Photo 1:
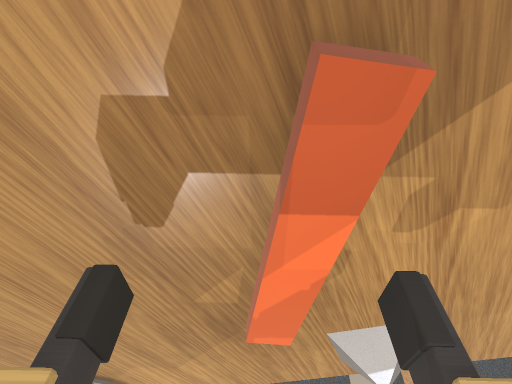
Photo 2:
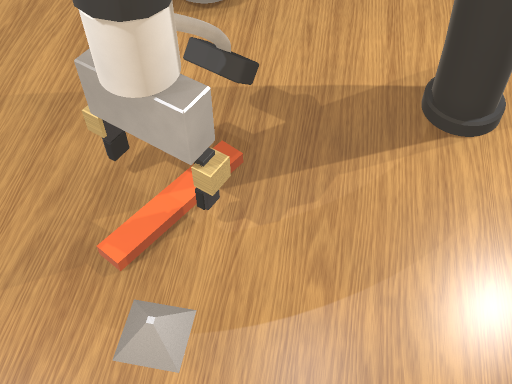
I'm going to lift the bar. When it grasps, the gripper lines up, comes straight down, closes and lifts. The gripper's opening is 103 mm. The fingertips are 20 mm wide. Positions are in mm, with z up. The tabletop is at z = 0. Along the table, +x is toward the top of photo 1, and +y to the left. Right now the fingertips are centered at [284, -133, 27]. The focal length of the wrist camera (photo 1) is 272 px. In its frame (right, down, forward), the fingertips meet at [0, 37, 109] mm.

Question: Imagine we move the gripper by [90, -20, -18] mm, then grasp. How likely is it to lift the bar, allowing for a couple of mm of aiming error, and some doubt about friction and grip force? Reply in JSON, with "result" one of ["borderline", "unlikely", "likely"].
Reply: {"result": "borderline"}
